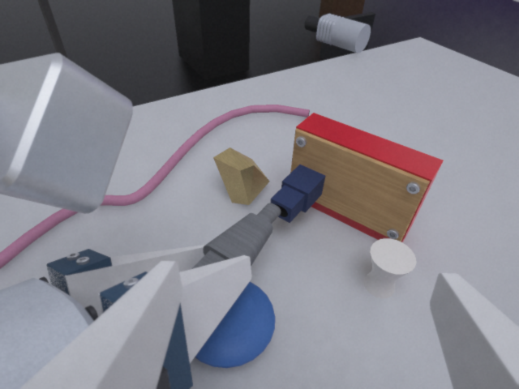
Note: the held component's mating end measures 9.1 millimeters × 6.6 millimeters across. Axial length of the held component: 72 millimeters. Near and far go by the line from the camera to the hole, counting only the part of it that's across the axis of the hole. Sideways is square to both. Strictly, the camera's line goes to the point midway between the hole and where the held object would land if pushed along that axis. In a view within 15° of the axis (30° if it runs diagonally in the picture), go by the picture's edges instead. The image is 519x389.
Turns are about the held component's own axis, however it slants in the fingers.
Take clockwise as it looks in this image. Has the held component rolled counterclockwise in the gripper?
no
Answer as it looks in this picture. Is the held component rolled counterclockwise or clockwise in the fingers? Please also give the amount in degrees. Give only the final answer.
23° clockwise
